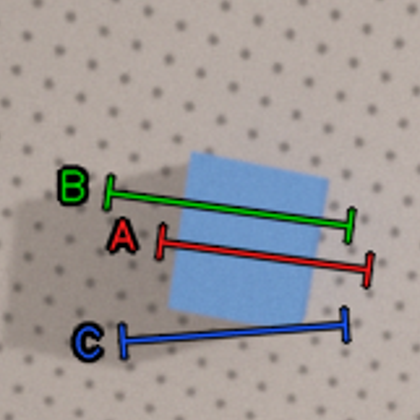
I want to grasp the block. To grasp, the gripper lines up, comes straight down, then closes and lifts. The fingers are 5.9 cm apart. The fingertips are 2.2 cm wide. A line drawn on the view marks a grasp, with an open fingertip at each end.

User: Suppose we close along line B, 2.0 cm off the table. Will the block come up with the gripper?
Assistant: Yes.
